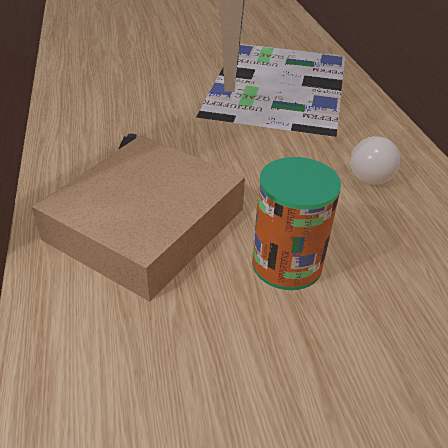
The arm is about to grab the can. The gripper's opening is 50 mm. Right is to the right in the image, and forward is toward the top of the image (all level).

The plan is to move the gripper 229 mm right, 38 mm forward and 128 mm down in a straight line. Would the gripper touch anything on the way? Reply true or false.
false
